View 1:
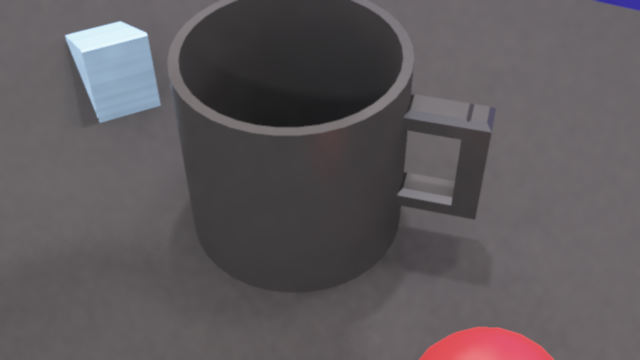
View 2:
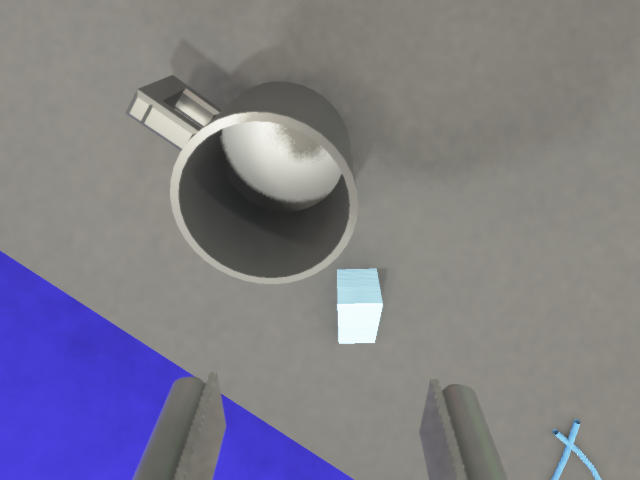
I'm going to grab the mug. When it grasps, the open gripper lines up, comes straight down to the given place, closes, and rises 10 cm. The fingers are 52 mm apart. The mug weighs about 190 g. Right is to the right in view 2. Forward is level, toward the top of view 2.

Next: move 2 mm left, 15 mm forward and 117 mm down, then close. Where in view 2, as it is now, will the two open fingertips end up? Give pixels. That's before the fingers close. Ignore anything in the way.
(271, 180) and (376, 182)

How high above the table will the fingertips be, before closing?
43 mm

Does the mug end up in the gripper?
Yes
